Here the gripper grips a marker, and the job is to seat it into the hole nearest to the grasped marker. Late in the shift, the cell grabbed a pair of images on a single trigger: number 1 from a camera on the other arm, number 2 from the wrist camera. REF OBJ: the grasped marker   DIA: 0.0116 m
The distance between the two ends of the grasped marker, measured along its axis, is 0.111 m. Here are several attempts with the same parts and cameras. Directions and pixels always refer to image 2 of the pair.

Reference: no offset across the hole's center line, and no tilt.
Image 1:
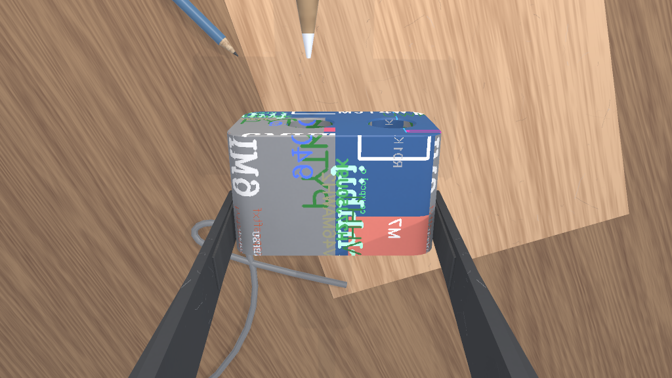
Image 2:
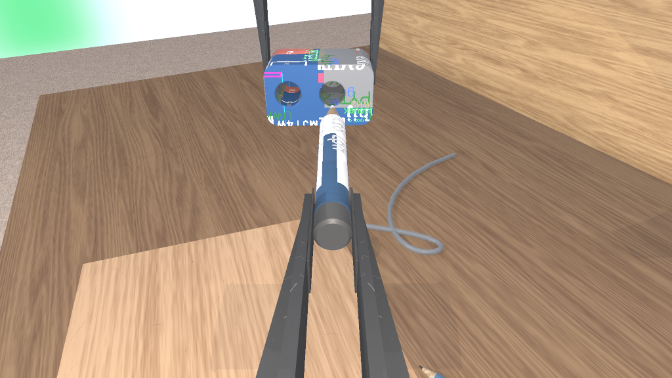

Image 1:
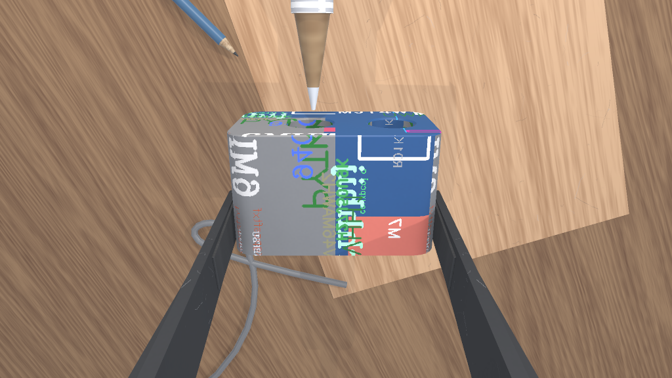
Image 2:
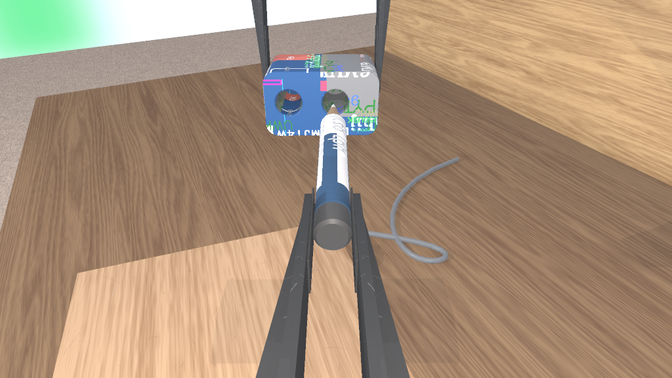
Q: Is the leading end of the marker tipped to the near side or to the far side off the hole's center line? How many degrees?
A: near side, 0.2 deg
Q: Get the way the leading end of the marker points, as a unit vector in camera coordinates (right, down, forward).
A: [0.00, -0.51, 0.86]

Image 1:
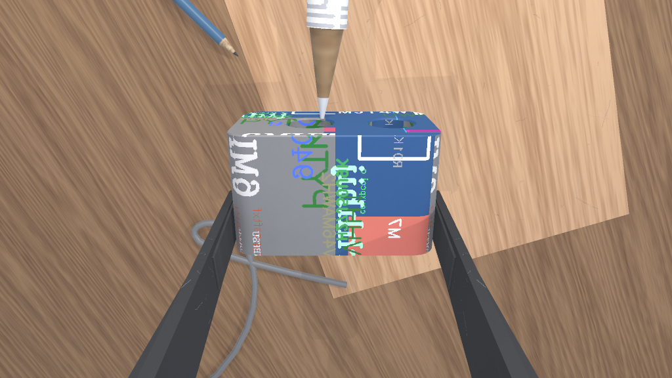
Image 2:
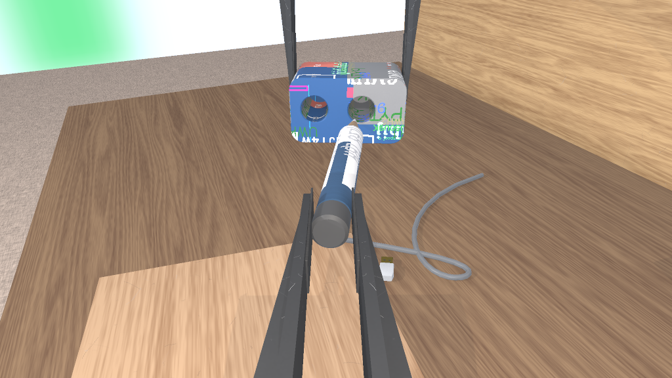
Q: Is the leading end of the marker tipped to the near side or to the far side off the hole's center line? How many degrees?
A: far side, 2.4 deg
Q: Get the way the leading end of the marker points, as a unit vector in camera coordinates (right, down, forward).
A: [0.11, -0.44, 0.89]

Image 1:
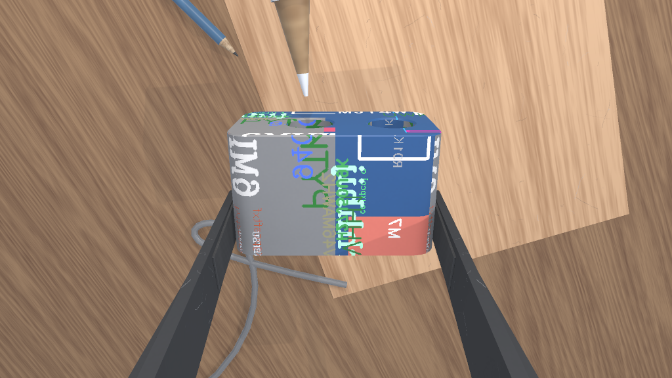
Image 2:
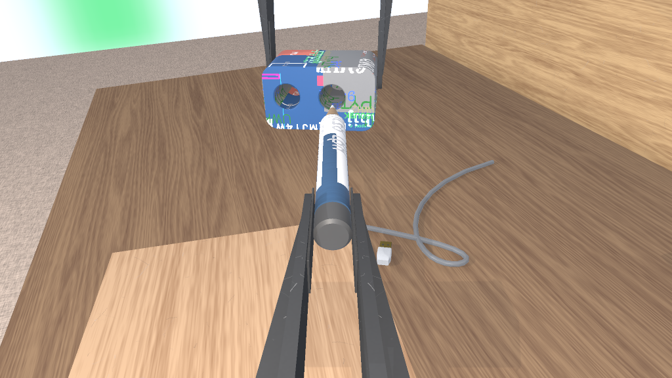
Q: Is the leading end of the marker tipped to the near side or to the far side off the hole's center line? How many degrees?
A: far side, 2.5 deg
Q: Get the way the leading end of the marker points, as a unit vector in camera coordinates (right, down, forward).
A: [-0.01, -0.51, 0.86]
